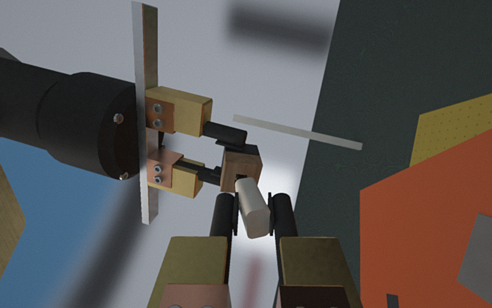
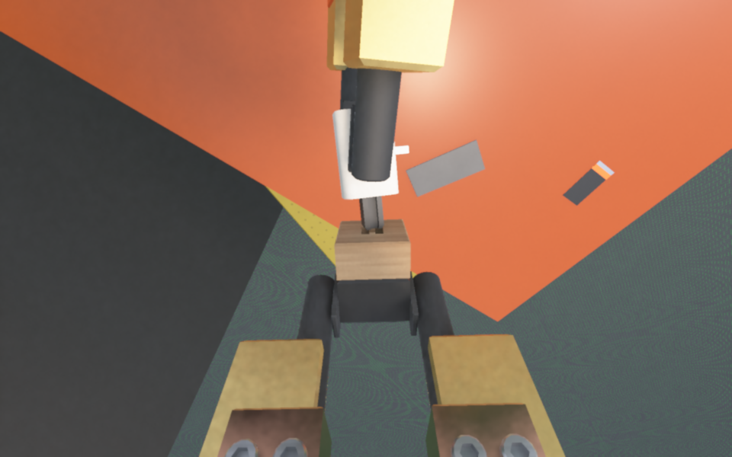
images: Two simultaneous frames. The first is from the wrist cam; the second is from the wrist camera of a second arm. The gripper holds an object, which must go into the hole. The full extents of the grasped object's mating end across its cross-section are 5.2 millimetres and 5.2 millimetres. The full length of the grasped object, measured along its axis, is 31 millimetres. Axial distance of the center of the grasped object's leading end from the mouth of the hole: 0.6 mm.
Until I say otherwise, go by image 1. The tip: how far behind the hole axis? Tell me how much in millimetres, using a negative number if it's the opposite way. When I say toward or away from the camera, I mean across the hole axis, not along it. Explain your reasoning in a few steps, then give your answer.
Image 1: tip at [241, 180], hole at [241, 179]
Image 2: tip at [372, 227], hole at [371, 230]
Let g be the gap along the axis, d the offset away from image 1's camera, and s the offset to the right in image 1
s ≈ 0.1 mm
In image 1 it looks 0.6 mm out along the axis: 0.59 g + 0.81 d = 0.6
In image 2 it looks 0.6 mm out along the axis: 0.94 g + 0.09 d + 0.32 s = 0.6
Solving: g = 0.6 mm, d = 0.3 mm
So: 0.3
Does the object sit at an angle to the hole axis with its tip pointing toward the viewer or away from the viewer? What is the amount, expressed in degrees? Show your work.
Tip at [241, 180]
30 mm back along its center line: [258, 223]
If it were straight, that would be at [247, 226]
The difference has a component of 1.4 px toward the viewer
At about 1.85 px/mm, that's 1.4 / 1.85 = 0.8 mm
Its back end leans asin(0.8 / 30) = 2° that way, so its tip points away from the viewer
So: 2° away
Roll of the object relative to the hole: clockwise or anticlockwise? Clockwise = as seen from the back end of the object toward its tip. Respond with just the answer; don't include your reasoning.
anticlockwise
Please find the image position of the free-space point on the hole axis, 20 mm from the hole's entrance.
[244, 207]
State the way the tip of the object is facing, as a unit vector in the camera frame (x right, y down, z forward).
[-0.23, -0.44, 0.87]
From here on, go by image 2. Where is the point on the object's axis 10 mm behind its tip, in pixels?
[369, 191]
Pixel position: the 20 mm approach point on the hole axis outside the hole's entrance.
[369, 155]
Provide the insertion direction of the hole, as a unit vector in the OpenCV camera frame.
[0.04, 0.94, 0.33]
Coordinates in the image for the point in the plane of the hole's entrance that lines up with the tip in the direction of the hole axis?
[372, 229]
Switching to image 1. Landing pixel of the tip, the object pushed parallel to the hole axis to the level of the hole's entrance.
[241, 179]
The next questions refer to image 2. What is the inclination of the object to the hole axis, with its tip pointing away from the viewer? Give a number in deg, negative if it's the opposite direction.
-8
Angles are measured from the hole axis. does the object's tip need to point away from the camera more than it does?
yes
